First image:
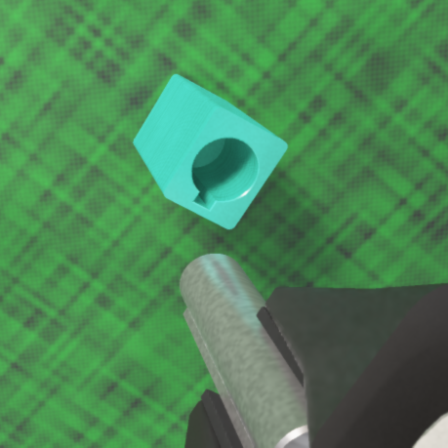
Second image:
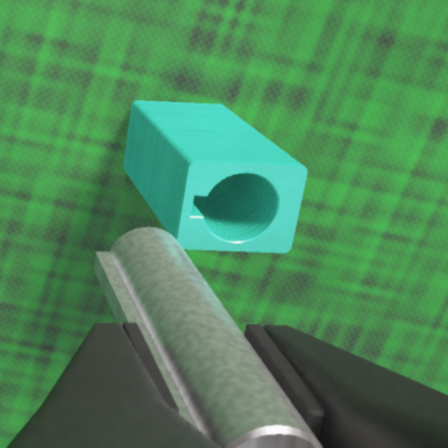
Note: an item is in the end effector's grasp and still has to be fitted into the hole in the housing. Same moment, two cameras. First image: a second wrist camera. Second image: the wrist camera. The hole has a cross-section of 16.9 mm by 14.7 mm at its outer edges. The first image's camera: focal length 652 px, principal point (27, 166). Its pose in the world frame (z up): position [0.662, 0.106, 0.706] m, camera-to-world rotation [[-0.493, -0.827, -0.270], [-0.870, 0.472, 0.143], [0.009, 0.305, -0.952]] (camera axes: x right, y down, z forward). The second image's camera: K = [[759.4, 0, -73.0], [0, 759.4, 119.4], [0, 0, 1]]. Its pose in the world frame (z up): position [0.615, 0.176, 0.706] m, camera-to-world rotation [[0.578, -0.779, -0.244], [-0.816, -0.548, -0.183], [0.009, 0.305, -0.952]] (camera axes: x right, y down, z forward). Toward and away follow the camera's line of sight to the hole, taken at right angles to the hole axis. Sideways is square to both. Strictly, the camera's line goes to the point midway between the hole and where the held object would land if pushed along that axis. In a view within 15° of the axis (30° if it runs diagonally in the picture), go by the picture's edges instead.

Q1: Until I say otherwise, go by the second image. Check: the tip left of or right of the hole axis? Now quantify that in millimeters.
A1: 20.3 mm left
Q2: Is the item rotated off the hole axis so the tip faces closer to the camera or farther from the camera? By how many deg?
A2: 0.0°
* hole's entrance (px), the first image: (225, 170)
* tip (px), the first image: (211, 281)
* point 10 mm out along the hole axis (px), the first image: (239, 185)
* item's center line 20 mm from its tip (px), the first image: (241, 332)
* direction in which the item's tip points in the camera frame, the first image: [-0.01, -0.31, 0.95]
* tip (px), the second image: (143, 259)
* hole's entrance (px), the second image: (241, 208)
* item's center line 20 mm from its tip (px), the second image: (178, 320)
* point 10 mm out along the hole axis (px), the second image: (263, 231)
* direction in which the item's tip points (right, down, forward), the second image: [-0.01, -0.31, 0.95]
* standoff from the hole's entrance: 10.3 mm
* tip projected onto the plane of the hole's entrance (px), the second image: (129, 234)
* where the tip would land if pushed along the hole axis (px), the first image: (198, 260)
